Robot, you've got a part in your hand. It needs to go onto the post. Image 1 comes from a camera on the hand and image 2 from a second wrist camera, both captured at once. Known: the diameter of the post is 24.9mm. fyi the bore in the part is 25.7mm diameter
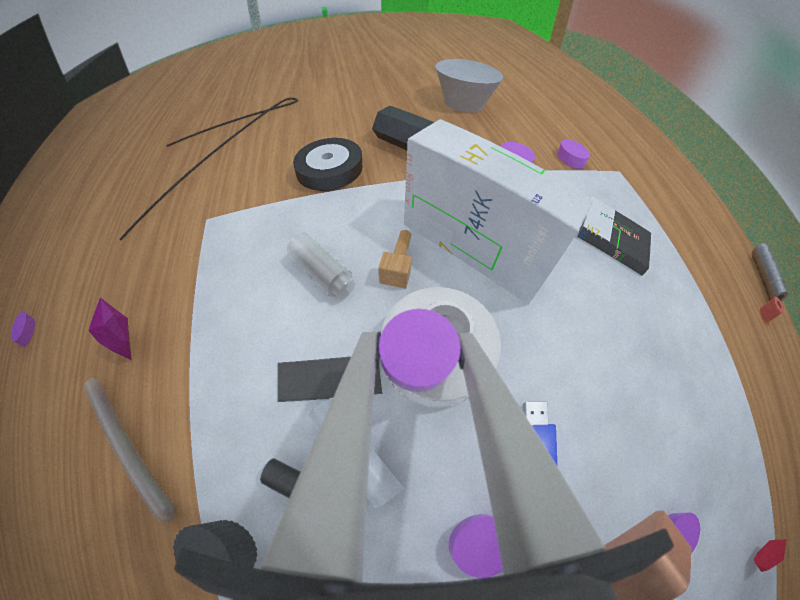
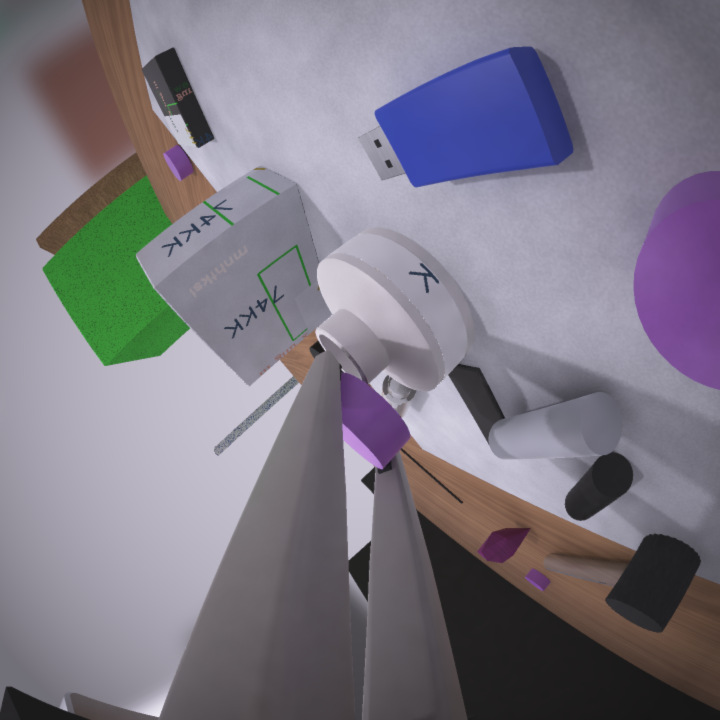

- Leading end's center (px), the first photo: (417, 355)
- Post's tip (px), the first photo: (446, 325)
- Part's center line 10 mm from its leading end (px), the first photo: (419, 348)
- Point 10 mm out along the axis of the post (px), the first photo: (450, 315)
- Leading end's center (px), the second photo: (374, 406)
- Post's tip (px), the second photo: (340, 358)
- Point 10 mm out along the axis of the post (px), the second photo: (317, 378)
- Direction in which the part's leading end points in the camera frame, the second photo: [0.68, -0.67, 0.30]
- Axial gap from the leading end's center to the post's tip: 3.6 mm
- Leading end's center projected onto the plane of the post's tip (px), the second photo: (382, 398)
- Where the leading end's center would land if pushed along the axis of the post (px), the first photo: (417, 358)
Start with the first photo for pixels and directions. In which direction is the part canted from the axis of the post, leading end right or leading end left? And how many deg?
Left, 1°
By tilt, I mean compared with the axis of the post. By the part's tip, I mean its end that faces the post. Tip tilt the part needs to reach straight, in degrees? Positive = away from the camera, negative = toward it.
-4°
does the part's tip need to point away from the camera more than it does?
no
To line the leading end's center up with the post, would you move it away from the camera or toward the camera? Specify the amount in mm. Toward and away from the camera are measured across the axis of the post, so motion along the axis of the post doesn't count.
Away, 17.7 mm
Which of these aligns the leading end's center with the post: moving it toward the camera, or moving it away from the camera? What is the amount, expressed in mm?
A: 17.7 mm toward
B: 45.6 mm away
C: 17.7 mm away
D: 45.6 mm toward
C
